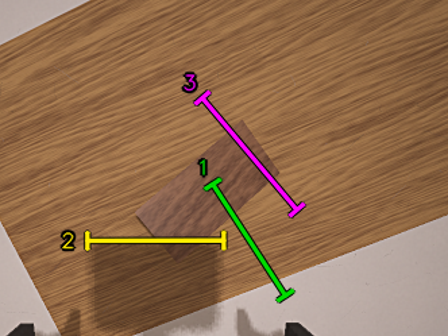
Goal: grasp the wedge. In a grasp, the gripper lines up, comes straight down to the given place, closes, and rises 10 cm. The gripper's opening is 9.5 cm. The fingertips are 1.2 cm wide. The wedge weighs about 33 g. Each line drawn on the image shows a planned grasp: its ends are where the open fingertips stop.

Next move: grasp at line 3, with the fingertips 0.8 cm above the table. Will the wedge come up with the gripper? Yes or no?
No
